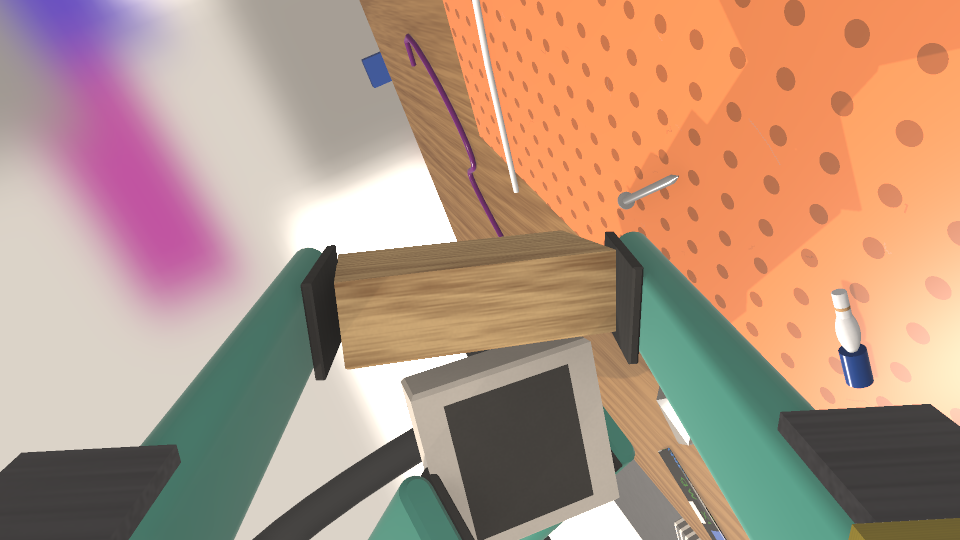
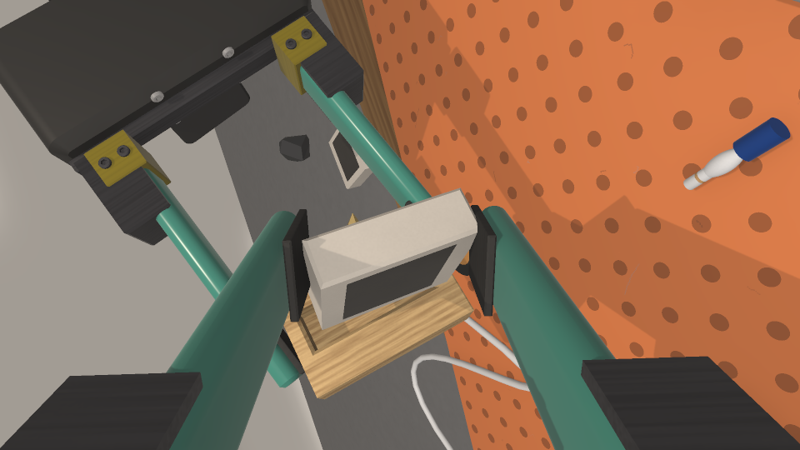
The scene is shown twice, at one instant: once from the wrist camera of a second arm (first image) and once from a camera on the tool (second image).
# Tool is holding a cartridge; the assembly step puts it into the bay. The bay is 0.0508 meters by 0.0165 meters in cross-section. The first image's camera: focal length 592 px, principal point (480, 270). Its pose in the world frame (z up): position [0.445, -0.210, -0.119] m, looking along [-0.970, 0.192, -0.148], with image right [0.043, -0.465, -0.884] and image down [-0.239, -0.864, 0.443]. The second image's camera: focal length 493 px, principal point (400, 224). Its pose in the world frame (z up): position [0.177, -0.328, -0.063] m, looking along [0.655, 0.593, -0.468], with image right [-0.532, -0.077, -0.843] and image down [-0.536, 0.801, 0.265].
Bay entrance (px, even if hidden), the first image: (470, 332)
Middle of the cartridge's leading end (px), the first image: (494, 357)
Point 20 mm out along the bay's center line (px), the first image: (476, 404)
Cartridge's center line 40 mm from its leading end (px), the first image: (523, 489)
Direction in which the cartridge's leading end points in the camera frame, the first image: [-0.21, -0.95, -0.23]
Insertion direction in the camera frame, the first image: [-0.07, -0.98, -0.21]
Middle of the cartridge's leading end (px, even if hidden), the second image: (378, 287)
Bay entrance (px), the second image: (365, 298)
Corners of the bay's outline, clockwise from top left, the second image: (295, 311), (413, 249), (434, 285), (314, 350)
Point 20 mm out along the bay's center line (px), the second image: (362, 285)
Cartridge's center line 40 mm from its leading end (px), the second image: (391, 246)
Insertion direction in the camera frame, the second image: [-0.01, 0.35, 0.94]
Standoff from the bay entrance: 0.8 cm
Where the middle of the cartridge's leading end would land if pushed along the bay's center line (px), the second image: (379, 292)
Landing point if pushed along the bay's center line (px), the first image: (492, 329)
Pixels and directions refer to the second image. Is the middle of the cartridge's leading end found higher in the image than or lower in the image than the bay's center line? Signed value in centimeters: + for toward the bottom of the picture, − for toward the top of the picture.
-0.2
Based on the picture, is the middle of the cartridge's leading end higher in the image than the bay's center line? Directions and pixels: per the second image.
Yes
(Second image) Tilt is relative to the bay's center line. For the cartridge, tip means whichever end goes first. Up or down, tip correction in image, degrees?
Up 4°
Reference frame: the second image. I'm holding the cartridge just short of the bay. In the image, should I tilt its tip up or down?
Up
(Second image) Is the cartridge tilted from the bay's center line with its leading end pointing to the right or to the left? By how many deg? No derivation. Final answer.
Left, 7 degrees
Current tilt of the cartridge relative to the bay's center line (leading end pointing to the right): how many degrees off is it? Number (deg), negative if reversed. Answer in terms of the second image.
-7
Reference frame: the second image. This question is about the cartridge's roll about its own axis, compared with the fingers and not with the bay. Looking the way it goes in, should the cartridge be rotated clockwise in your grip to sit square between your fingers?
Yes
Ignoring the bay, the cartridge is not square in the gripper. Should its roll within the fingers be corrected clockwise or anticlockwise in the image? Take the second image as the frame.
Clockwise
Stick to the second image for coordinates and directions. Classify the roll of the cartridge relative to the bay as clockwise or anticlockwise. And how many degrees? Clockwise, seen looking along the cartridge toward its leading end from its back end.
Clockwise, 5 degrees
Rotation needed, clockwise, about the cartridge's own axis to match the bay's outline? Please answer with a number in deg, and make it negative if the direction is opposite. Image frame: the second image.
-5
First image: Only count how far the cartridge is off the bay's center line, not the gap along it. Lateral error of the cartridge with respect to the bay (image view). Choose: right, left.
Right
